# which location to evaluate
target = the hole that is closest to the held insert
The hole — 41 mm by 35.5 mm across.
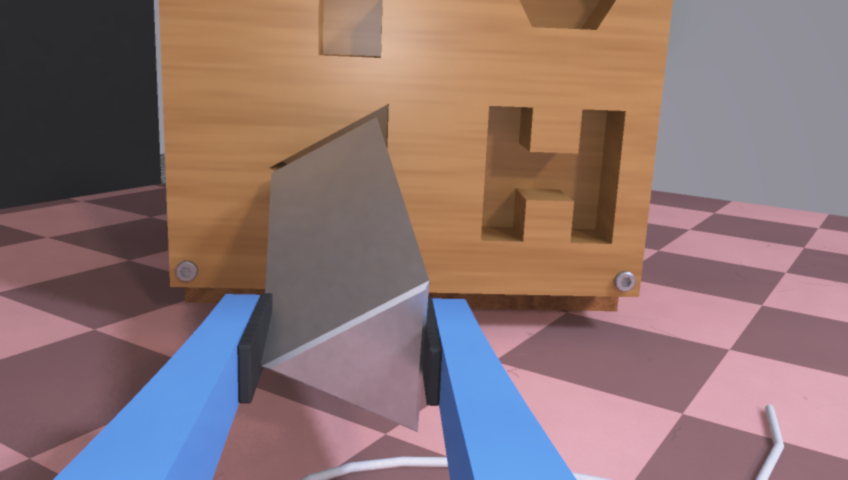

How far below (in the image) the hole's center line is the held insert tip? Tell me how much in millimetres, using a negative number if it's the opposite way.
-0.5
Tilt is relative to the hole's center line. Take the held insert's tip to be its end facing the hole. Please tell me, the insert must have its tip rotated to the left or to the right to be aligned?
To the right.
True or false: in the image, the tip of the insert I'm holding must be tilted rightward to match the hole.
True
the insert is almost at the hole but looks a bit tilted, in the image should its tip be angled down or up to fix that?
its tip should be angled down.
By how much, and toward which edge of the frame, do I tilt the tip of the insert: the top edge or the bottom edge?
12.2° toward the bottom edge
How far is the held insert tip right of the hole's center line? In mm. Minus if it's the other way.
-1.8
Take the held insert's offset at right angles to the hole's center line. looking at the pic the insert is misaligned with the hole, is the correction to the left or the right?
to the right
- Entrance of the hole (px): x=347, y=170
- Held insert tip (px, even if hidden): x=340, y=172
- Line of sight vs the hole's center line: 9.7°
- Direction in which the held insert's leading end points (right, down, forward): [-0.15, -0.45, 0.88]
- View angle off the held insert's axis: 21.9°
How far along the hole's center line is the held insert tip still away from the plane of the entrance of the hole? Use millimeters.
Unclear when looking along the axis: about 0 to 13 mm. A side view would help.
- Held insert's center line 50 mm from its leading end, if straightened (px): x=330, y=207
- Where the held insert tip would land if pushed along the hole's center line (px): x=341, y=168
